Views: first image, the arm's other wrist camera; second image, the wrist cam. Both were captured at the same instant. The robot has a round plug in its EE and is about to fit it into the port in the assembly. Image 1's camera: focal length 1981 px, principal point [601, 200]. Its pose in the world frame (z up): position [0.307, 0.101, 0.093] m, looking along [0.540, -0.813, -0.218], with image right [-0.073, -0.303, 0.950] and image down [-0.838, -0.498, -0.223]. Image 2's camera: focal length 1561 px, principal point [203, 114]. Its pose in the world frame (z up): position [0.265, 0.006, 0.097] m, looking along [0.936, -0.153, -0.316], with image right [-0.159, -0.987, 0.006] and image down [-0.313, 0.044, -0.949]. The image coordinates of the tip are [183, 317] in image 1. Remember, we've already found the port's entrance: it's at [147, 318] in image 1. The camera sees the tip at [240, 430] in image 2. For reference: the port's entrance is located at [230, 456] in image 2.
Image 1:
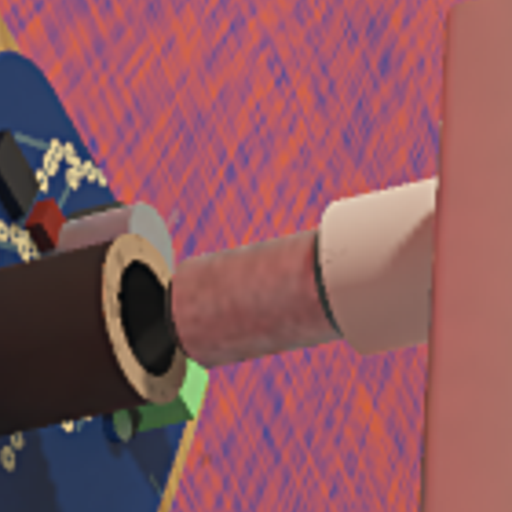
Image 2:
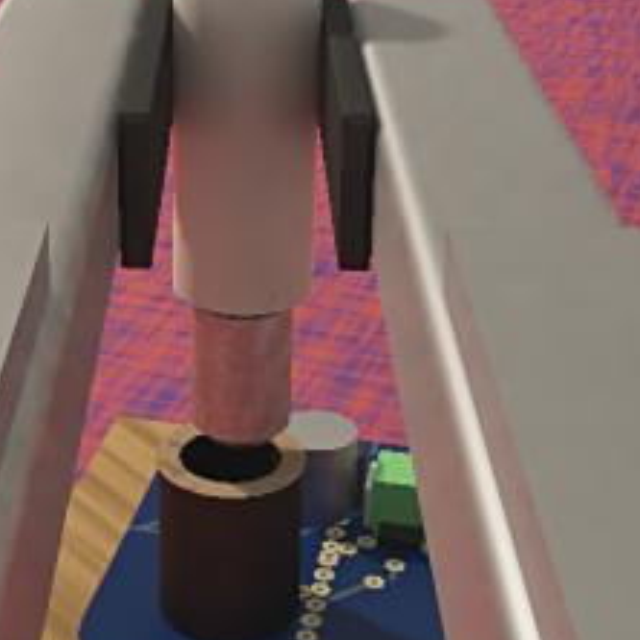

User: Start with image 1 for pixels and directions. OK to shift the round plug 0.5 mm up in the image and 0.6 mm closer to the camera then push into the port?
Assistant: Yes. It's already straight, so go ahead.
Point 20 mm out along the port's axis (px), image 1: [391, 261]
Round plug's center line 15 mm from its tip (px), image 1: [365, 276]
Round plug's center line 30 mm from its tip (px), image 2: [245, 104]
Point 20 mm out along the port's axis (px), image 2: [233, 246]
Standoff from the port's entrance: 2.6 mm
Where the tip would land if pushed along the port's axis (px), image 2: [240, 456]
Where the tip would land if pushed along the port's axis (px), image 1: [152, 324]
